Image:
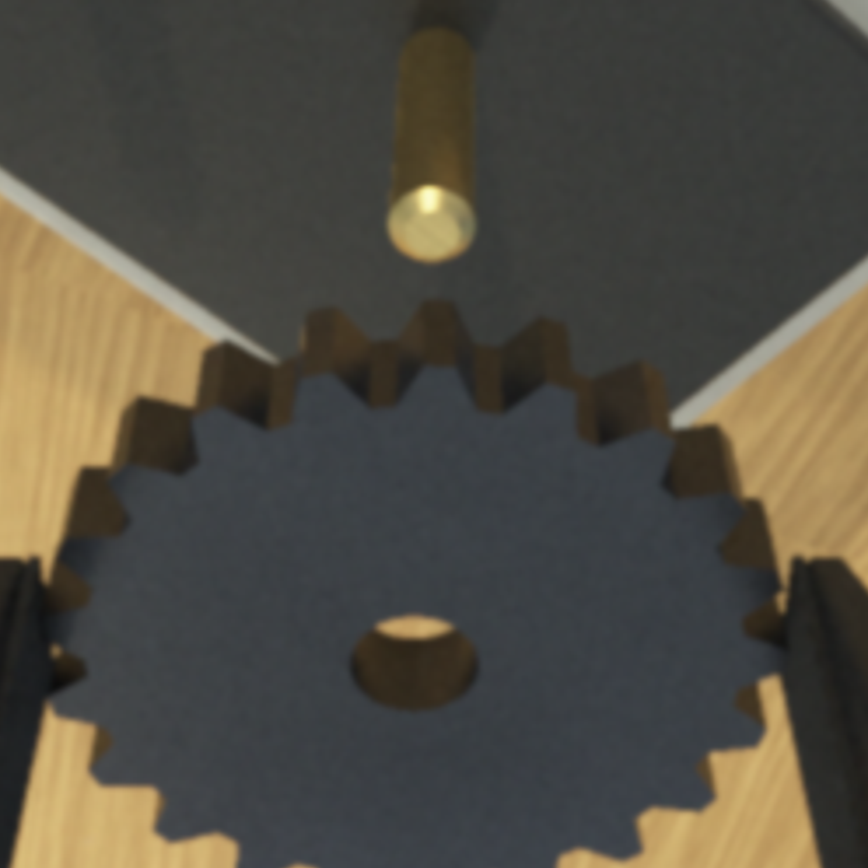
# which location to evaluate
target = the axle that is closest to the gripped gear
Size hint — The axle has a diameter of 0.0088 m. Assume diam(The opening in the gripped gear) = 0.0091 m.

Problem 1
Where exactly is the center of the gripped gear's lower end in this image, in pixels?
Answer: (414, 592)
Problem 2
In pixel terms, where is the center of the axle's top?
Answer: (431, 233)
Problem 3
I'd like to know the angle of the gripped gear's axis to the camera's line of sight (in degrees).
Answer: 43.8°
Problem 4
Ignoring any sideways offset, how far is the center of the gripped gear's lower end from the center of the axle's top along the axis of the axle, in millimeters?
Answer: 59.8 mm
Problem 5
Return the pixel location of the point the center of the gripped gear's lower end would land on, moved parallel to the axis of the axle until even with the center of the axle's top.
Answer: (429, 157)
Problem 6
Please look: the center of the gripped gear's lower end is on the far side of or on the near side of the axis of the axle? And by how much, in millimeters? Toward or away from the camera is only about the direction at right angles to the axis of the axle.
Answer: Near side, 9.1 mm
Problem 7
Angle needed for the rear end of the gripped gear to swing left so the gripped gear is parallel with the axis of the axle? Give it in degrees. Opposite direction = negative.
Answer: +1.4
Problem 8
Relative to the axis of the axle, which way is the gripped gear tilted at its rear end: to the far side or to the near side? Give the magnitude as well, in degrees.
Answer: Near side, 0.9°
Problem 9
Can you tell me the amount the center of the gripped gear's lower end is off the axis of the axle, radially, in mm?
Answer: 9.1 mm
